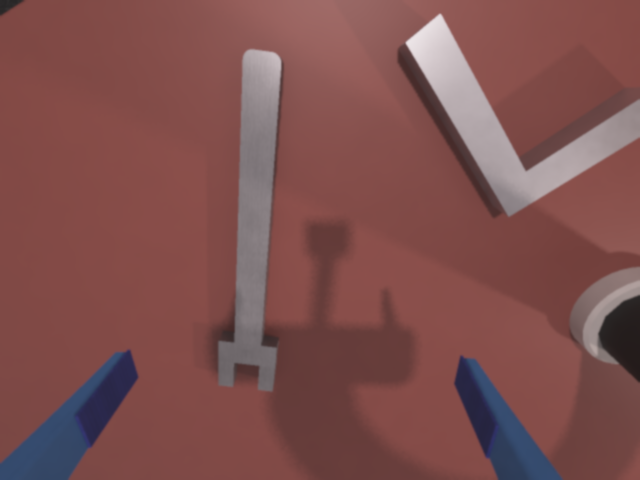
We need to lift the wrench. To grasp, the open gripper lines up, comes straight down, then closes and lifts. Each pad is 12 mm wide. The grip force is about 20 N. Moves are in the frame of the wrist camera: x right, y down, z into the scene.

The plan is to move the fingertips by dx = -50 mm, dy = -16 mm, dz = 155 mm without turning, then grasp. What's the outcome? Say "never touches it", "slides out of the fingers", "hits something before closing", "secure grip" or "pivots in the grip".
never touches it
